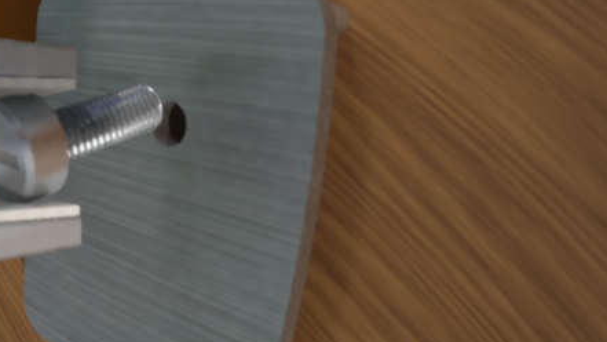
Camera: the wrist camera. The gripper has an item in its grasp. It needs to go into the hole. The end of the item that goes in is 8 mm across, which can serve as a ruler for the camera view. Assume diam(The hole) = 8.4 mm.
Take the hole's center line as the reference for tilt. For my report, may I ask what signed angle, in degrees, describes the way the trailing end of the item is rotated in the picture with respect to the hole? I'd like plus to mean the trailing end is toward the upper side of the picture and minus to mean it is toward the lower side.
-11°
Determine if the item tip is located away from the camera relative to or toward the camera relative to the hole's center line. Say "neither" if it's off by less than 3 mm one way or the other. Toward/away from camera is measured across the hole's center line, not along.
neither
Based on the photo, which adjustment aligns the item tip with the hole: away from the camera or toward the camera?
Away
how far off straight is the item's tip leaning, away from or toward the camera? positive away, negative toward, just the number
-2°
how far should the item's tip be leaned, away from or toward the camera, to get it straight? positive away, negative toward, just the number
+2°
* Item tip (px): (146, 107)
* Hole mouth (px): (168, 123)
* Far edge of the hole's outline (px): (151, 124)
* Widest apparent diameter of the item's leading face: 46 px
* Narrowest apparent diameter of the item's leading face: 32 px
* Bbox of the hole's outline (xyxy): [151, 100, 186, 146]
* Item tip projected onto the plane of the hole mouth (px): (177, 106)
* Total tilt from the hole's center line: 11°
